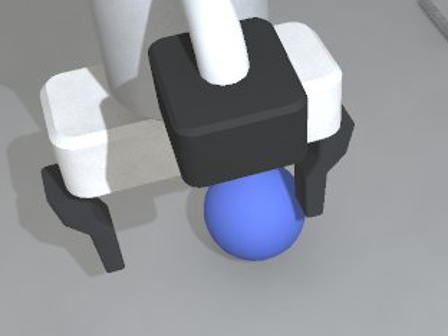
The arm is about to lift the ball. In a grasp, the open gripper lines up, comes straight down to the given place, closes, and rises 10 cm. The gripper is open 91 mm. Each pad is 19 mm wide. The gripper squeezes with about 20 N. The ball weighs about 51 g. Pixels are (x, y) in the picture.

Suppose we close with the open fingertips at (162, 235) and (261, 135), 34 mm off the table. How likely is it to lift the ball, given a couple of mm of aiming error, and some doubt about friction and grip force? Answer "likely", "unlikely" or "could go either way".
could go either way
